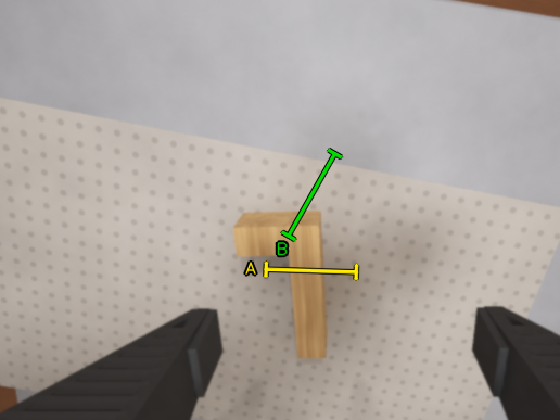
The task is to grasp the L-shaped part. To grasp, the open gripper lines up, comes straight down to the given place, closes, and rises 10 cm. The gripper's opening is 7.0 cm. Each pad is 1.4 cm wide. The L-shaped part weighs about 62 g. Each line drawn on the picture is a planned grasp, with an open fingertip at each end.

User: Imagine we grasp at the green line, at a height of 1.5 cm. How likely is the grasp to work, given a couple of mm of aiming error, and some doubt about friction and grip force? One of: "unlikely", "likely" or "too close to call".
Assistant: unlikely
